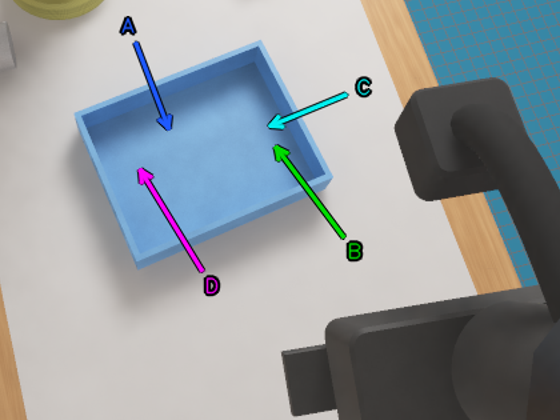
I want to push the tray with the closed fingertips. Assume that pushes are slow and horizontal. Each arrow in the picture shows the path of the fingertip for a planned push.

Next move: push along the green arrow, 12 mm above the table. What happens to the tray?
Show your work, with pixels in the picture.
The push goes from (343, 236) to (276, 147).
In the picture, it goes mostly up.
The center of mass is at (200, 154).
The push's line passes right of the center of mass.
Pushing up, right of the center of mass, turns it counterclockwise.
Answer: It slides, and turns counterclockwise by about 20° (seen from above).
